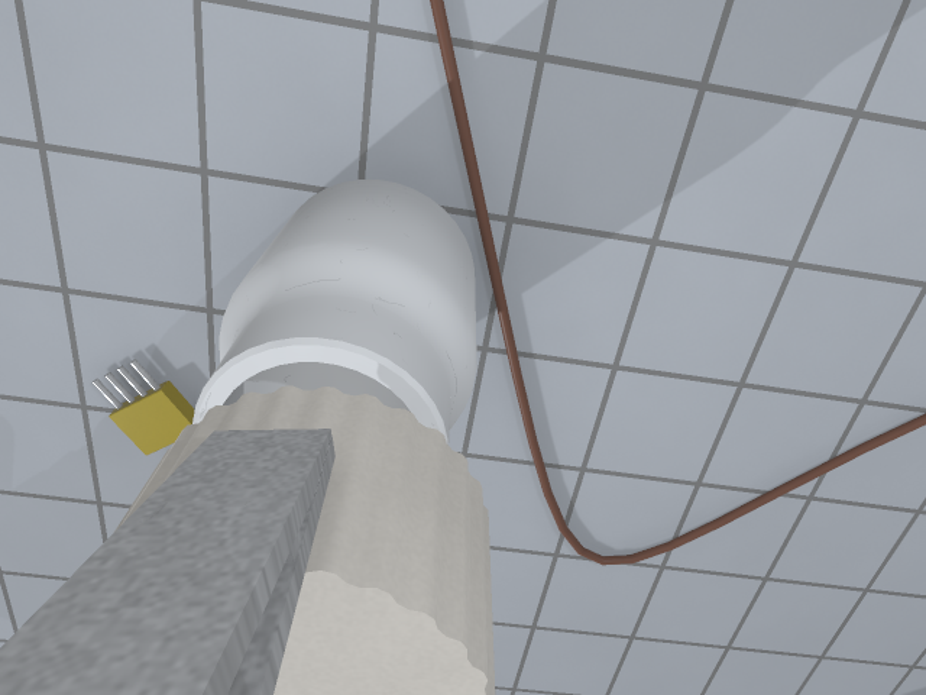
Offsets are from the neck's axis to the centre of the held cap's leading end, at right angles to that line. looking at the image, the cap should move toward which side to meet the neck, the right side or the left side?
the left side

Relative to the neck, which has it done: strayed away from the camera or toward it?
toward

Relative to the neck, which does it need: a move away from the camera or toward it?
away
